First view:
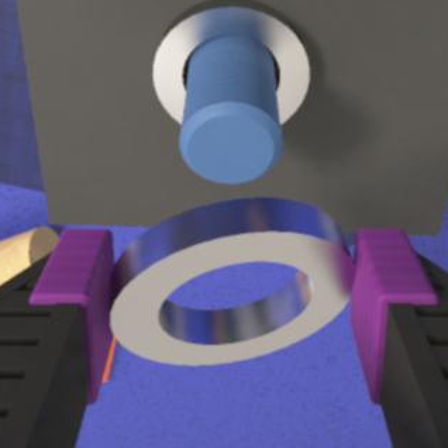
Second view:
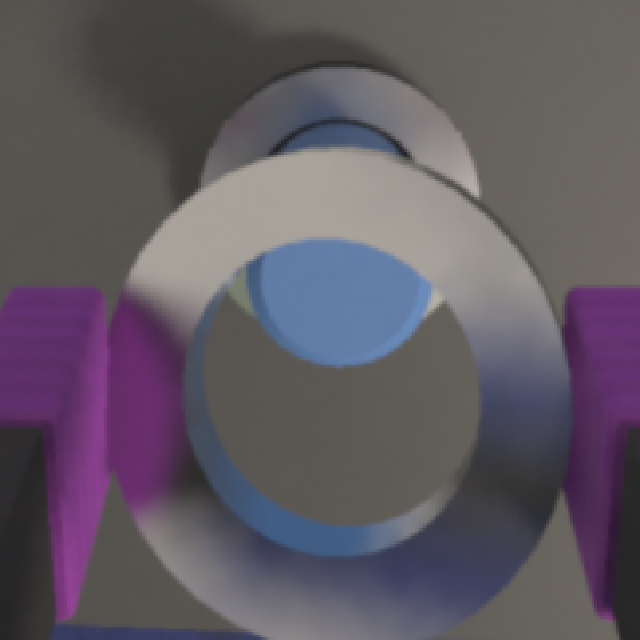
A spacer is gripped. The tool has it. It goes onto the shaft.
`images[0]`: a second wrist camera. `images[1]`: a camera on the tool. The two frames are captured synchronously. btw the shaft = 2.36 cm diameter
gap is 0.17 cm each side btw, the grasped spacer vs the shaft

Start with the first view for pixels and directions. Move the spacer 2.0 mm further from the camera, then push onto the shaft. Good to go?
No. That move goes the wrong way. Tilt the spacer's tail end 10 degrees to the left and 10 degrees nearer to the camera, pivoting on its leading end. Shift the spacer 2.0 mm nearer to the camera. Then slide it straight on.
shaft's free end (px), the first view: (230, 150)
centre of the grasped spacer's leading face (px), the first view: (230, 270)
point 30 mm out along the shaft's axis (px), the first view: (230, 258)
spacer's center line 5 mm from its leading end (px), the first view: (235, 297)
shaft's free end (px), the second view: (340, 279)
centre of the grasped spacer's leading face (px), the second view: (340, 374)
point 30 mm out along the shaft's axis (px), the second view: (341, 390)
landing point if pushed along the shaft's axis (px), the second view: (339, 263)
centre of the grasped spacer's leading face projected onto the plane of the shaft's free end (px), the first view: (231, 157)
